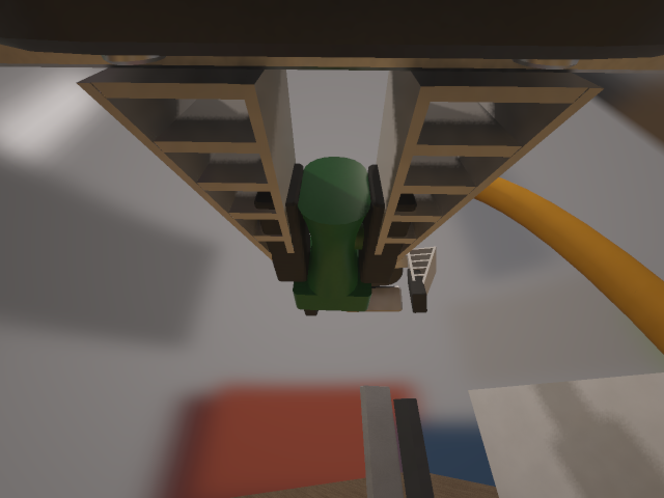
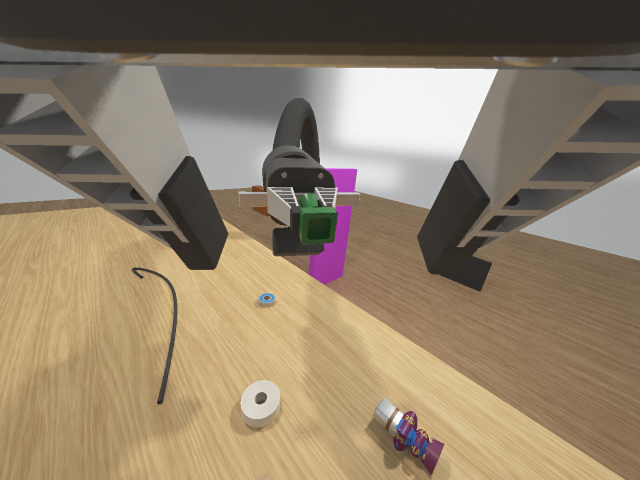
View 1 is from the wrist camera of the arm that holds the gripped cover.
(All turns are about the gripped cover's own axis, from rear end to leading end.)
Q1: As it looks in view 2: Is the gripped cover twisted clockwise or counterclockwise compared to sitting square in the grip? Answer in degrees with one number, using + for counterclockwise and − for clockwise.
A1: 1
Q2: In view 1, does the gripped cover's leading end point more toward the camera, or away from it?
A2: Away
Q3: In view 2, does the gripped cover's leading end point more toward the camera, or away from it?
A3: Toward
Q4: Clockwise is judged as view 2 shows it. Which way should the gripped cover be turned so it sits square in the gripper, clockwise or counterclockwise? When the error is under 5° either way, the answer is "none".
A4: none
